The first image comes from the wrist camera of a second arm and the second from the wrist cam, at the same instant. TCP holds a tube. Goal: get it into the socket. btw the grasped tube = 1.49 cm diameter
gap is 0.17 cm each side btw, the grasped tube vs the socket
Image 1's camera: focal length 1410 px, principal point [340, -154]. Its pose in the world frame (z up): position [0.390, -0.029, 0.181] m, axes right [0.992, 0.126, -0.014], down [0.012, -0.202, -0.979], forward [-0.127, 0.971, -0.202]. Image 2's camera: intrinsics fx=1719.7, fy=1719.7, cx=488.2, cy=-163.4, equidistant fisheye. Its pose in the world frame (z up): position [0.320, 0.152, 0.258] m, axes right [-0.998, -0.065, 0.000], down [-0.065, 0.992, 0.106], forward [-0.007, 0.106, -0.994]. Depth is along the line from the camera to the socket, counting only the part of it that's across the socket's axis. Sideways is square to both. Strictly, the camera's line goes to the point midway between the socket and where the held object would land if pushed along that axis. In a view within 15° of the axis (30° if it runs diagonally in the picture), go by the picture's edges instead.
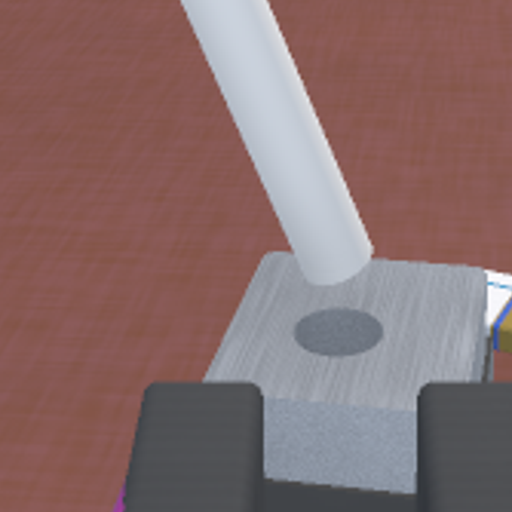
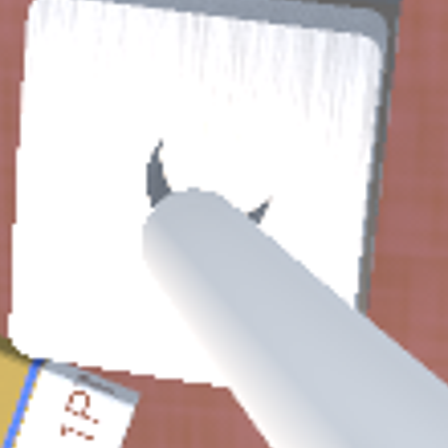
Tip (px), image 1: [337, 260]
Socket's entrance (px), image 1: [338, 331]
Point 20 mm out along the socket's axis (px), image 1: [336, 240]
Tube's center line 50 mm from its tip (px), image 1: [247, 53]
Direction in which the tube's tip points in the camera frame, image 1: [0.35, 0.89, 0.31]
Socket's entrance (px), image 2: [208, 183]
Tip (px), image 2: [194, 242]
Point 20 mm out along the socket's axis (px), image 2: [184, 229]
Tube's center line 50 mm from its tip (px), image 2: [271, 327]
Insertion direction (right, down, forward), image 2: [0.00, -0.11, 0.99]
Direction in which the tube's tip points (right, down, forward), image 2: [-0.33, 0.04, 0.94]
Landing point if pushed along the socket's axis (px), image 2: [210, 210]
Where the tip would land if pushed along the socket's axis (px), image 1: [338, 321]
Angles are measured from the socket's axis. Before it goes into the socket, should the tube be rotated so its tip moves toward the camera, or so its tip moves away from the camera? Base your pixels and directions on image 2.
It should be rotated so its tip moves toward the camera.
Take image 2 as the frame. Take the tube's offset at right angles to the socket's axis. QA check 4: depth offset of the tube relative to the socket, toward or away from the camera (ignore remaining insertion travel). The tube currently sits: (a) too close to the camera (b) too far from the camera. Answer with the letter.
b
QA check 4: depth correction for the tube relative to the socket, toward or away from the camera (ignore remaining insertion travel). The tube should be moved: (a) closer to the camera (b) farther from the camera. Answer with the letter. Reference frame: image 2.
a
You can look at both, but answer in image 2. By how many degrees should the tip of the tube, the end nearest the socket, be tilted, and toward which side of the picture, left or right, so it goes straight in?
13° to the right
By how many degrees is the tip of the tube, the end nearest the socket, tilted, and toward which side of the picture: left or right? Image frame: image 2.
13° to the left
